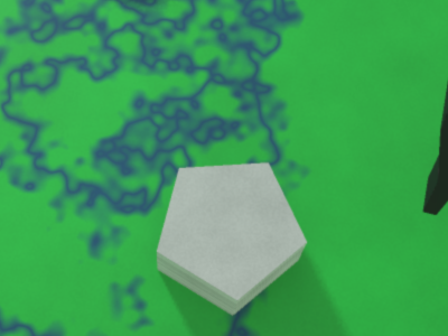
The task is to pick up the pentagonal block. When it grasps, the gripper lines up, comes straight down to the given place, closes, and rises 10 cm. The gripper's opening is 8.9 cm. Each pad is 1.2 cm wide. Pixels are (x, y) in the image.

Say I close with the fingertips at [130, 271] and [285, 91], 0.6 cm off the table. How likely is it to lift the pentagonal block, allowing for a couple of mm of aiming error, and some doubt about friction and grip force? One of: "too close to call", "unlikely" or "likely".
too close to call
